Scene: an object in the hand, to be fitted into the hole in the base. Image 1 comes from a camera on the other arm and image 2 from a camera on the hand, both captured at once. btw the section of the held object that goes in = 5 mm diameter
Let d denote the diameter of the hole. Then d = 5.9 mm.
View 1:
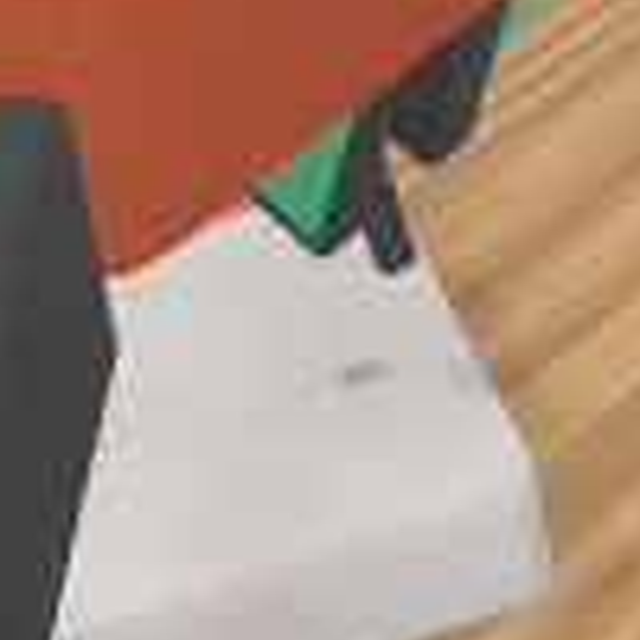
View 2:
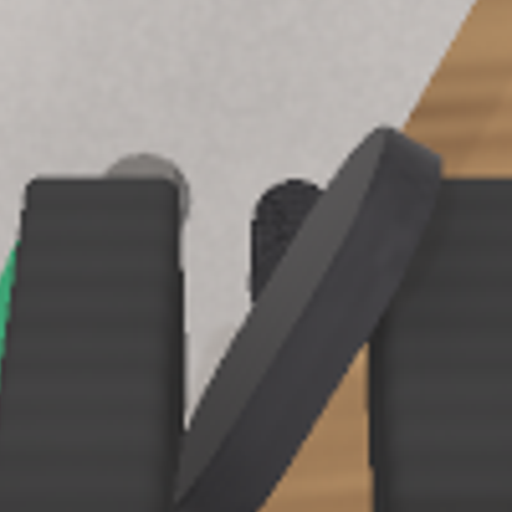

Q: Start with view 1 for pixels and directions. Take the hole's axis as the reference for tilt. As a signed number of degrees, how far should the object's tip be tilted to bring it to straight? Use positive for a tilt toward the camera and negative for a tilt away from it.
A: +8°
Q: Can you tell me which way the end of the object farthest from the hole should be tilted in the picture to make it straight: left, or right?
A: Right
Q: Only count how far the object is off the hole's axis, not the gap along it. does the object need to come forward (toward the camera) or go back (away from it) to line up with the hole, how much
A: forward, 5 mm
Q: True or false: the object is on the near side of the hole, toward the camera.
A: False
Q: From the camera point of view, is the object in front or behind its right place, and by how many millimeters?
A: Behind, 5 mm
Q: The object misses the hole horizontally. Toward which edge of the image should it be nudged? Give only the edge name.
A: left
